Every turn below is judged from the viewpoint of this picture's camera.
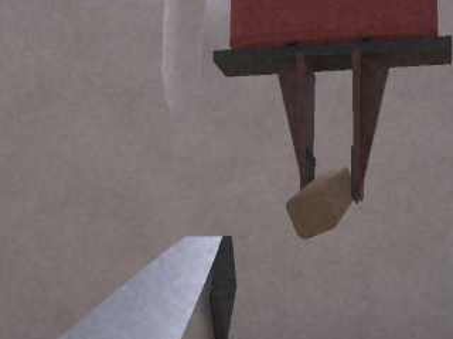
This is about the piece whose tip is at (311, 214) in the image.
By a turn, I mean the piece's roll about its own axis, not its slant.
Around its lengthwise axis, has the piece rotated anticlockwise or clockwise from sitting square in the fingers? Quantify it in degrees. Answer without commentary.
anticlockwise, 20°
